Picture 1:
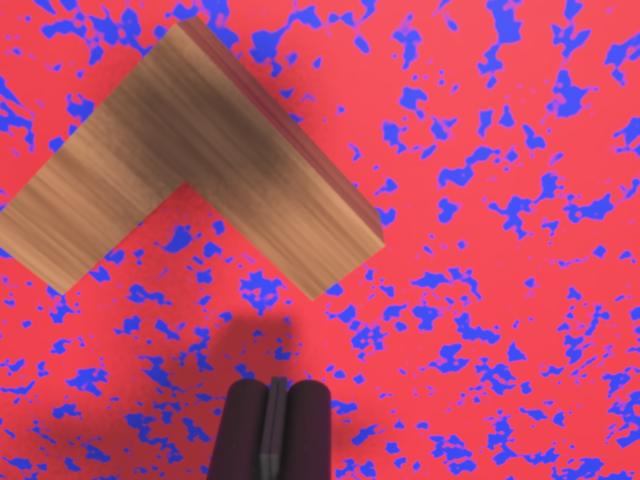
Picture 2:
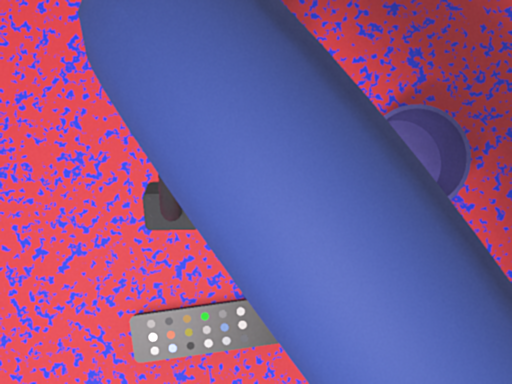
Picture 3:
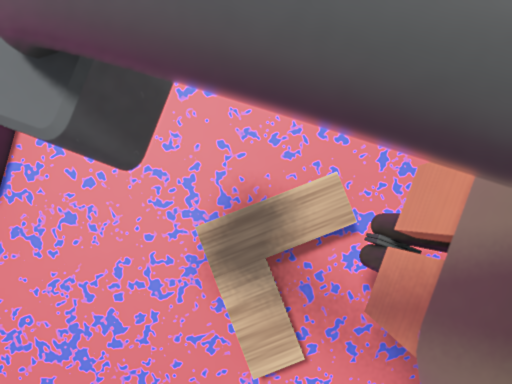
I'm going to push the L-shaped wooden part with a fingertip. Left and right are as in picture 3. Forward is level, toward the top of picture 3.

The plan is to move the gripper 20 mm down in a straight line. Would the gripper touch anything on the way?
No
